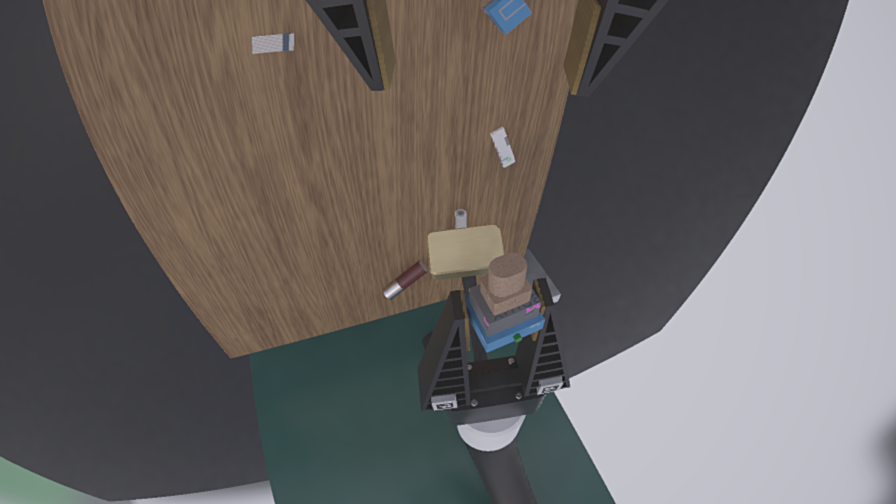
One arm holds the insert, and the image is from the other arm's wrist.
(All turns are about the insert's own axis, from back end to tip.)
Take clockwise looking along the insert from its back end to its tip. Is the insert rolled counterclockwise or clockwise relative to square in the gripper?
clockwise
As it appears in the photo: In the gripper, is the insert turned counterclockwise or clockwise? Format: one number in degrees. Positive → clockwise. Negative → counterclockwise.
-15
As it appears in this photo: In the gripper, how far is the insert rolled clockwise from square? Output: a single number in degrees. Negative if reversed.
-15
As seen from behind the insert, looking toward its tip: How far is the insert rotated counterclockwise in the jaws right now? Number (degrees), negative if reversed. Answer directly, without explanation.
-15
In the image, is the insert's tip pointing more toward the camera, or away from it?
toward
